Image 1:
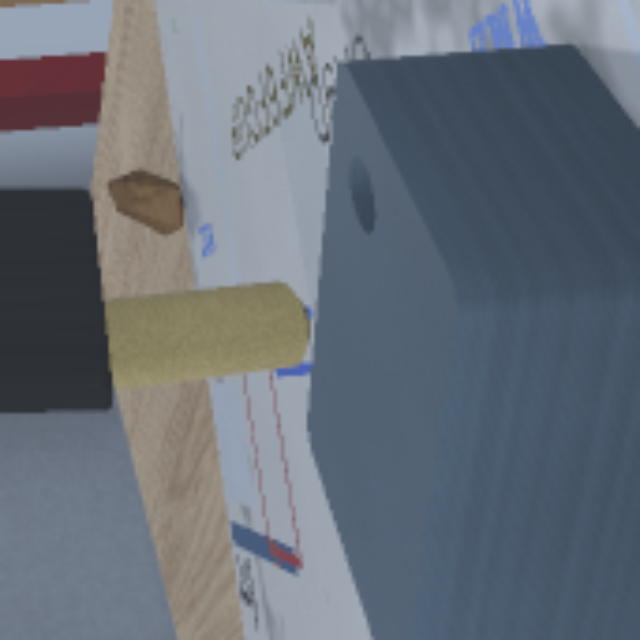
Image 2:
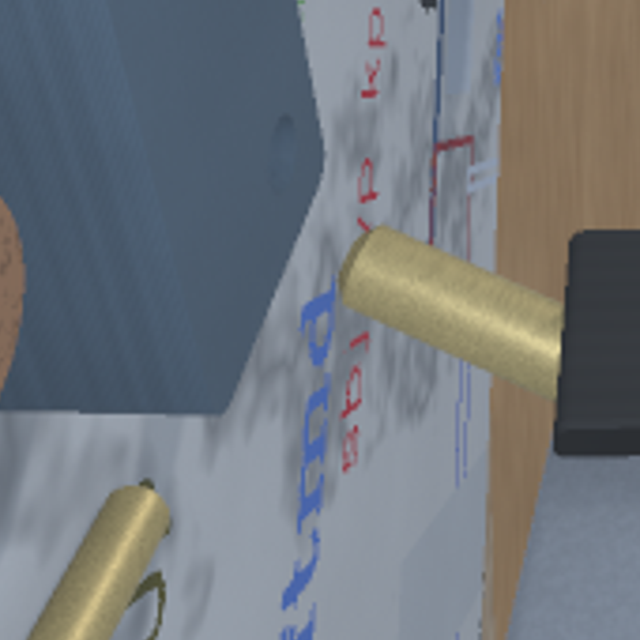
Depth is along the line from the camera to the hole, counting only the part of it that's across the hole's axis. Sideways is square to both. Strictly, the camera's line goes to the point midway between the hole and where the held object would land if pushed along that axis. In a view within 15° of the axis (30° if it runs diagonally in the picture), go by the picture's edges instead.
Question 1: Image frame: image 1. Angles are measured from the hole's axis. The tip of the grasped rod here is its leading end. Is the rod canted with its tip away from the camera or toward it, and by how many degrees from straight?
Tip away from the camera, 21°
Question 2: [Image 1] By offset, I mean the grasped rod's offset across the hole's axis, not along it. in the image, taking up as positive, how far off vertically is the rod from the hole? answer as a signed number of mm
-13 mm
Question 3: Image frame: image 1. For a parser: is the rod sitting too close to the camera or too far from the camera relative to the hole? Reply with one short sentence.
It is too close to the camera.
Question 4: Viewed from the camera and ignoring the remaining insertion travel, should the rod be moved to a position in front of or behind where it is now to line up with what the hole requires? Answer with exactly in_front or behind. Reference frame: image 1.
behind
